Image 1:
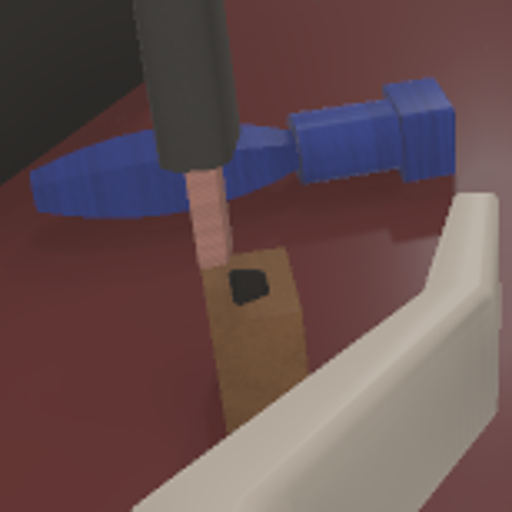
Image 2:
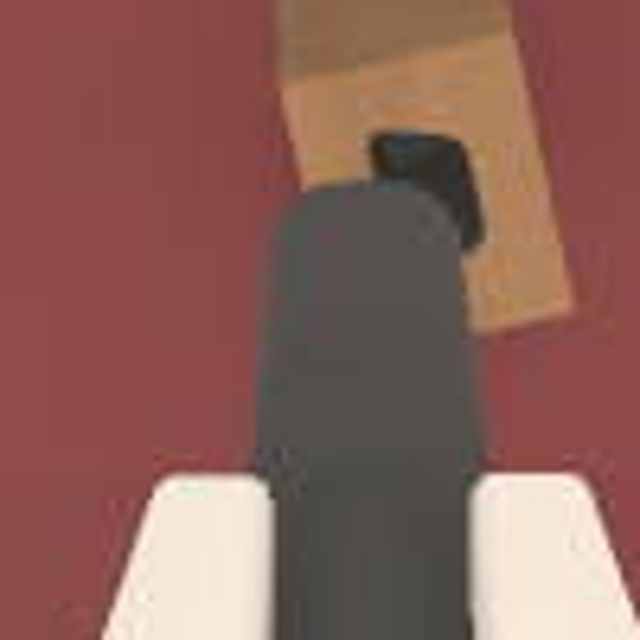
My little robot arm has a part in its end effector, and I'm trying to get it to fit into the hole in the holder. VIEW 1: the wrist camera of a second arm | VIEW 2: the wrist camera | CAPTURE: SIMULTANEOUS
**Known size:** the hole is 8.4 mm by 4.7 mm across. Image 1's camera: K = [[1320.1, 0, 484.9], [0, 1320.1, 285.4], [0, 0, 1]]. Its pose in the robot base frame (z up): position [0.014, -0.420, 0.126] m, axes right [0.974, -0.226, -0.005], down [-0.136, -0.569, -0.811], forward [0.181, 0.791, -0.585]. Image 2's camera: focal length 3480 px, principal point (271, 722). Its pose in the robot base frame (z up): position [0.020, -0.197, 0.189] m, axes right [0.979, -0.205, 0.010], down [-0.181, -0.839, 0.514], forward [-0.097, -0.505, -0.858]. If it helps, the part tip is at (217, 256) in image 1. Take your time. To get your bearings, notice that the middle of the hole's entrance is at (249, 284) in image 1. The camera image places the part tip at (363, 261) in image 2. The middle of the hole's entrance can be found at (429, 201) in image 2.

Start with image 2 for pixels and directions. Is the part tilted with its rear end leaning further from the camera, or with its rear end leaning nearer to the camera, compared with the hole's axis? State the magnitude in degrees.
8° nearer
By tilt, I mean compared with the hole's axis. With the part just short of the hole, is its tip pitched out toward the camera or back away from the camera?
Back away from the camera
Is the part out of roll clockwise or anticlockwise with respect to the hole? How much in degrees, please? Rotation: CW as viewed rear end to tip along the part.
13° clockwise
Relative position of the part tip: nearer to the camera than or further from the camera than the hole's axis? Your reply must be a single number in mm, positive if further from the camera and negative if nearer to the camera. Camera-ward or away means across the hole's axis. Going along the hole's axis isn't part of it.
0.5
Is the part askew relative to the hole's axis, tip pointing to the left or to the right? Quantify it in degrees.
1° right
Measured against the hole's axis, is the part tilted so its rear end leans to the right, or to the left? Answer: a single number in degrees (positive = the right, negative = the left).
-1
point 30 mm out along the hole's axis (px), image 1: (223, 90)
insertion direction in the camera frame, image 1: [0.00, 0.81, 0.59]
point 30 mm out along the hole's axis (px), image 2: (461, 459)
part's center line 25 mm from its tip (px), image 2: (366, 413)
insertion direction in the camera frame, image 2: [-0.01, -0.51, 0.86]
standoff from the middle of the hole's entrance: 5.6 mm
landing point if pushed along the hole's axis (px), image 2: (359, 218)
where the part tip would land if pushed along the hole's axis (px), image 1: (222, 289)
